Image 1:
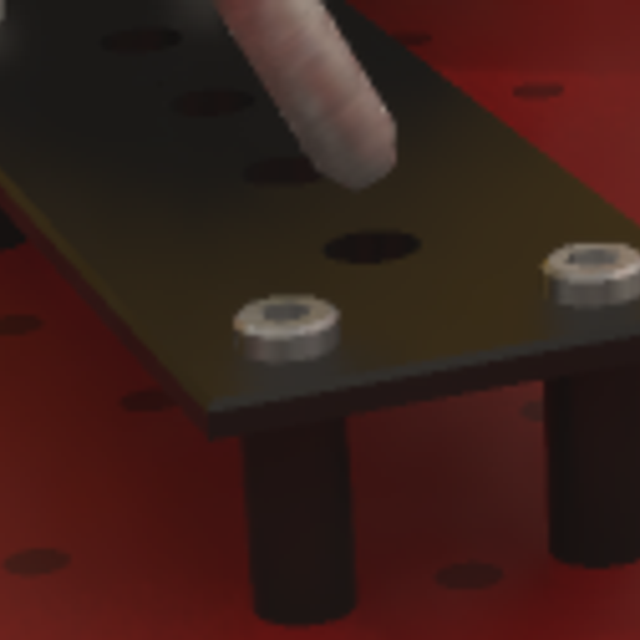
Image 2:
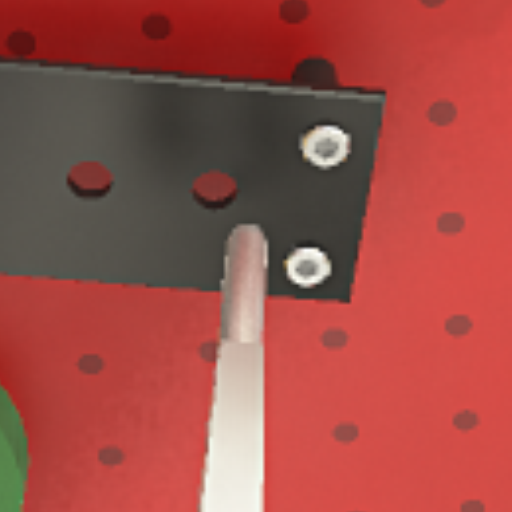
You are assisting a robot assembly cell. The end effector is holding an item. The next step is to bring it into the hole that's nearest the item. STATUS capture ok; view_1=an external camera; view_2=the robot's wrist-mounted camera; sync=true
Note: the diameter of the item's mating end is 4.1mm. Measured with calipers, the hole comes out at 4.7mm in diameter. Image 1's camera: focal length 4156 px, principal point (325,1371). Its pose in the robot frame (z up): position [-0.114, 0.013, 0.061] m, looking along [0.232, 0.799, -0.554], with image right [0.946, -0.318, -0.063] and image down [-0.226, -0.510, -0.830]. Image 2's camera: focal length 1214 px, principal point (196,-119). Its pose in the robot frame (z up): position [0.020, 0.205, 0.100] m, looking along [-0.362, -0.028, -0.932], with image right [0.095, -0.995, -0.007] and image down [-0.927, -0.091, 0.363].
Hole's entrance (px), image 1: (371,247)
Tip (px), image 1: (371,172)
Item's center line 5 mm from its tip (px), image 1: (315,81)
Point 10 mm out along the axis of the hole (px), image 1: (359,33)
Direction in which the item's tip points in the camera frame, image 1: [0.51, 0.65, 0.56]
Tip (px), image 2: (248,229)
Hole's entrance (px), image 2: (214,190)
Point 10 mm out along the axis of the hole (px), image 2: (215,254)
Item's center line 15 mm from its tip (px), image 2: (237,383)
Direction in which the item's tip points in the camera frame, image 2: [0.10, -0.75, 0.66]
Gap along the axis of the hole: 5 mm
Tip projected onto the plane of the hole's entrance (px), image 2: (246,201)
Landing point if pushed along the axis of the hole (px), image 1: (377,271)
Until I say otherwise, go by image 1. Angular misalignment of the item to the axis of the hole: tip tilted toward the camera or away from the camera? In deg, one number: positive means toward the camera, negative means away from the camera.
-6
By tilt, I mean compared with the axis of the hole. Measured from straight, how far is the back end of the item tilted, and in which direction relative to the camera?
6°, toward the camera
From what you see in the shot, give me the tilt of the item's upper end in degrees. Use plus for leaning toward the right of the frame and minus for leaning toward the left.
-27°
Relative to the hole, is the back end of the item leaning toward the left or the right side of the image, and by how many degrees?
Toward the left side, 27 degrees
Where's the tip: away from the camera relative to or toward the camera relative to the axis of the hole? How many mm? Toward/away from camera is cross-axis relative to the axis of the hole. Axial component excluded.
4 mm toward
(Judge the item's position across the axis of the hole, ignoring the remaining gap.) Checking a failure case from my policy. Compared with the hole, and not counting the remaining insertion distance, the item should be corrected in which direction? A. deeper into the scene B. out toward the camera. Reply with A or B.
A
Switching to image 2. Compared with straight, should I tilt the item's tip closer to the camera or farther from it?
Farther from the camera.
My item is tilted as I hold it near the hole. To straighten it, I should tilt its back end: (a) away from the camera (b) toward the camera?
b
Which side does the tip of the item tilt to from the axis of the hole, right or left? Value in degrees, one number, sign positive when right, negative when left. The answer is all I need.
6
